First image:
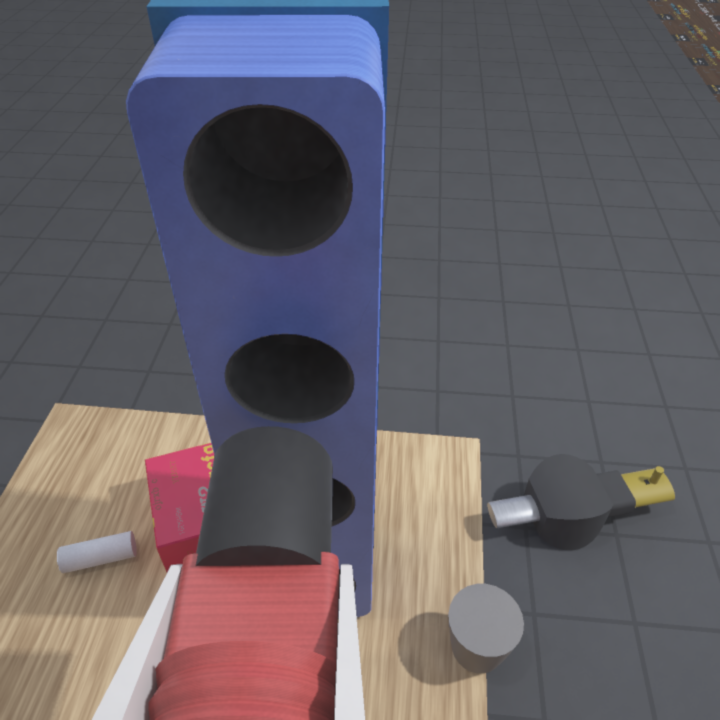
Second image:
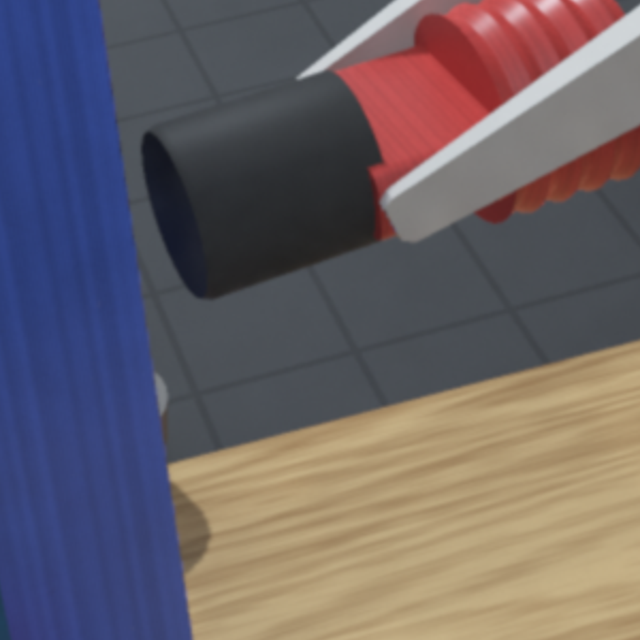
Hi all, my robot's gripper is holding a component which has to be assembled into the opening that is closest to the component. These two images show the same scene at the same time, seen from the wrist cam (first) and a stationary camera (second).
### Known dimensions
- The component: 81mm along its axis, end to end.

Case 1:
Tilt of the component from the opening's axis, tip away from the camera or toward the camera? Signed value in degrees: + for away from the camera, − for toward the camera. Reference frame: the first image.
1
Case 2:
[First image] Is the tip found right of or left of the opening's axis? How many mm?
1.9 mm left
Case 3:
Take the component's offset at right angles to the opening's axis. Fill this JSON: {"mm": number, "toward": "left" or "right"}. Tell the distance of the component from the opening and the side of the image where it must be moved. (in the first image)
{"mm": 1.9, "toward": "right"}
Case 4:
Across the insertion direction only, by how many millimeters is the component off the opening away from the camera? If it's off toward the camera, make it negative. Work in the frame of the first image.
+18.0 mm
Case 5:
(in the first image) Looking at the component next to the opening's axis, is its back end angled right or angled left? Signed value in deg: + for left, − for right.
0
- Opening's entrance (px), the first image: (289, 381)
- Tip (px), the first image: (273, 462)
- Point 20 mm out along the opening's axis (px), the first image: (283, 444)
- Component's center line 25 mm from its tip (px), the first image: (264, 550)
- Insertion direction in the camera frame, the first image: [-0.01, -0.70, 0.71]
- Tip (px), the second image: (173, 214)
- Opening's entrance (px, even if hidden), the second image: (81, 134)
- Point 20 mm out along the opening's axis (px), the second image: (196, 99)
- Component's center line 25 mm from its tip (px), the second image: (311, 168)
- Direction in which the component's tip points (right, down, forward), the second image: [-0.93, 0.28, -0.26]
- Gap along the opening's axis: 12.1 mm
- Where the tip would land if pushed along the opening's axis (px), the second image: (104, 236)
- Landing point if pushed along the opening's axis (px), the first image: (277, 426)
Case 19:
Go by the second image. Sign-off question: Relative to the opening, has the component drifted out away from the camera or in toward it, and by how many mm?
Out away from the camera, 6.6 mm
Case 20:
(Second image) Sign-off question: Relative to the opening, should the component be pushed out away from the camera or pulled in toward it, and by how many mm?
In toward the camera, 6.6 mm
